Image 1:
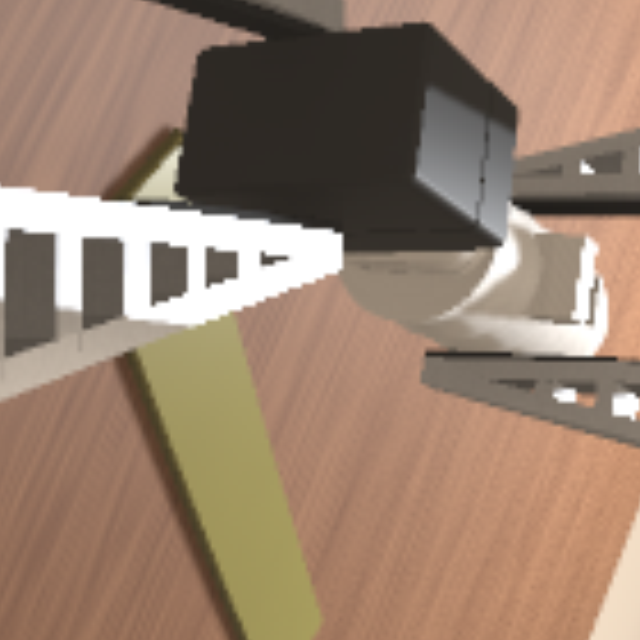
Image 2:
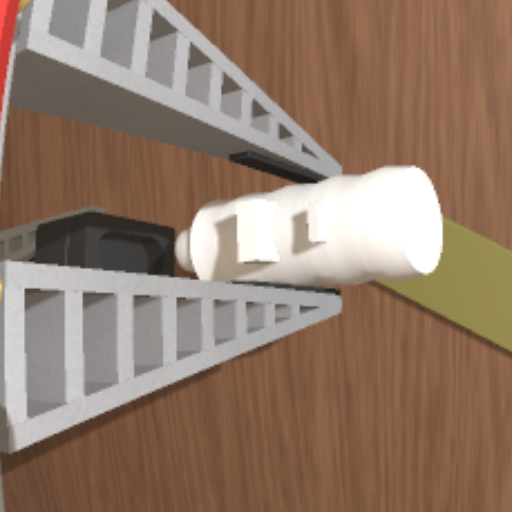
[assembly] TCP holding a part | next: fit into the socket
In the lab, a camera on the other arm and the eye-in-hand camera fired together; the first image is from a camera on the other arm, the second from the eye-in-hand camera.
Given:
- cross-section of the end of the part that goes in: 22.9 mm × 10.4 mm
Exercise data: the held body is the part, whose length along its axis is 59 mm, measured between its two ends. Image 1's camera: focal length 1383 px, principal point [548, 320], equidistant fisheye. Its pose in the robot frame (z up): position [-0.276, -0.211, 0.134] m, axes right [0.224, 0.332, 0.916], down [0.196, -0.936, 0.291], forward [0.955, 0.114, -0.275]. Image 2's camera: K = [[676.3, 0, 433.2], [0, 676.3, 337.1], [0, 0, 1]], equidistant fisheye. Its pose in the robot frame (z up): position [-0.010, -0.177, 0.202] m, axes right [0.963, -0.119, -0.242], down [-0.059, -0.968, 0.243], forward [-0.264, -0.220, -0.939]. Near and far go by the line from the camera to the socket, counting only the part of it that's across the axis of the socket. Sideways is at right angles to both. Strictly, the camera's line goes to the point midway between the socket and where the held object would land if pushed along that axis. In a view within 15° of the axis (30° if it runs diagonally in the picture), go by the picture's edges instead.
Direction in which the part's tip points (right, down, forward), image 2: [-0.92, 0.05, 0.39]

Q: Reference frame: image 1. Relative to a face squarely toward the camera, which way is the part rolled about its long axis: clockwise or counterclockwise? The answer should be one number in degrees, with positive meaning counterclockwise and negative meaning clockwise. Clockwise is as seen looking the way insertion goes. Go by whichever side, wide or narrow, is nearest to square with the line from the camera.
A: -25
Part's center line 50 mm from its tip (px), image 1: [526, 305]

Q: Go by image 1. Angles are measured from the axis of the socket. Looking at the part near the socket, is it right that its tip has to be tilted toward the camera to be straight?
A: No

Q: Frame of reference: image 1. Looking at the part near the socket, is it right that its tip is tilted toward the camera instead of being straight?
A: Yes
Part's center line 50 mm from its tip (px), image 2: [383, 225]
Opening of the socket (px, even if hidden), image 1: [397, 180]
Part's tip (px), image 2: [205, 252]
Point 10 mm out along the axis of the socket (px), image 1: [432, 206]
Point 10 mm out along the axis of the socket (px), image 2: [158, 250]

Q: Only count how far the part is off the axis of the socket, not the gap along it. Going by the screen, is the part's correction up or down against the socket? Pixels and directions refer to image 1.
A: The correction is up on the screen.

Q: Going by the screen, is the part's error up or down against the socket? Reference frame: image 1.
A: The error is down on the screen.
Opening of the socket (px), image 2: [132, 254]

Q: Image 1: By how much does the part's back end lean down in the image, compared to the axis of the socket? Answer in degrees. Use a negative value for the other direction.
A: -1
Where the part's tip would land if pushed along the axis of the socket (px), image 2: [159, 258]
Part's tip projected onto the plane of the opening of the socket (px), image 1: [330, 184]

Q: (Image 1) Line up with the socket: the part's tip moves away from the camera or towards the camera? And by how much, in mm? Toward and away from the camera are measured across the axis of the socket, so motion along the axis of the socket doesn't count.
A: Towards, 8.1 mm

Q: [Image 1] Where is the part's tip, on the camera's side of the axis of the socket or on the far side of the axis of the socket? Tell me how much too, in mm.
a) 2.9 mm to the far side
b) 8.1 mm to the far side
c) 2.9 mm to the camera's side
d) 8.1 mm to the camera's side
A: b

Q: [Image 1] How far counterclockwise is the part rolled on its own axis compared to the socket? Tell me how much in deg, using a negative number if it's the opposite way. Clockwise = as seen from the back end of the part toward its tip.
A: 4
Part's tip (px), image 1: [393, 225]
